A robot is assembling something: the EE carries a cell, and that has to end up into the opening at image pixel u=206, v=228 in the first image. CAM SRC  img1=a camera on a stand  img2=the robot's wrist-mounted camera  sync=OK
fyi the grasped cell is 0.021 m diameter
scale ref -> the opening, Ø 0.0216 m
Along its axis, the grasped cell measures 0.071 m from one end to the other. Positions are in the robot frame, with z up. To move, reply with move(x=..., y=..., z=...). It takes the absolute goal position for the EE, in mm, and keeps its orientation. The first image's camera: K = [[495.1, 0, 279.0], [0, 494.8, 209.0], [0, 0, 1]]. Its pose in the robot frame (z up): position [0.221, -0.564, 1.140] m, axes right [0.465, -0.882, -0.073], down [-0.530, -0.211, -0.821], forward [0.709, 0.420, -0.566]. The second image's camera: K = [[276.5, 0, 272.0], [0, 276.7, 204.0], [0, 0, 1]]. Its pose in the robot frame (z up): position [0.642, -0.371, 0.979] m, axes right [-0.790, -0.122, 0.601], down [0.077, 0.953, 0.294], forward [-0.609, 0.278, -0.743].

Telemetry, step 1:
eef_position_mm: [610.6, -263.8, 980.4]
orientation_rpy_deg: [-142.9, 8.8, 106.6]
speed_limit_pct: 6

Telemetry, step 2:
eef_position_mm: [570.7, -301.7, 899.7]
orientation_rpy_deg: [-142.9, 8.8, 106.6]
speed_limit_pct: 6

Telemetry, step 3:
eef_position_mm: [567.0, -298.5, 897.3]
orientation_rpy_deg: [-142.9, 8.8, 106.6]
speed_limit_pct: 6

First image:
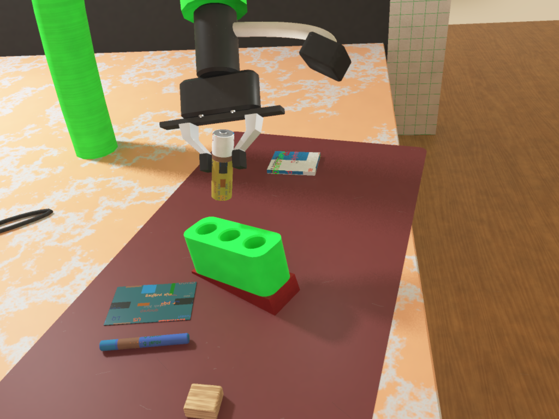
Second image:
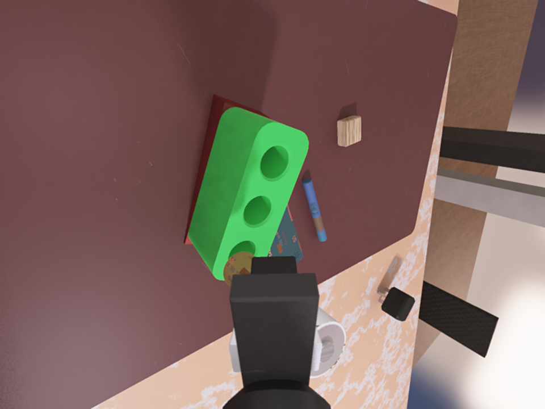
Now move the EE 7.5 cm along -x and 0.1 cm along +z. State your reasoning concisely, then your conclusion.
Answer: Now at [567.0, -298.5, 897.3]
Move by [-75.0, 0.0, 1.0]
x: 567.0 - 75.0 = 492.0
y: -298.5 + 0.0 = -298.5
z: 897.3 + 1.0 = 898.3
Final answer: move(x=492.0, y=-298.5, z=898.3)
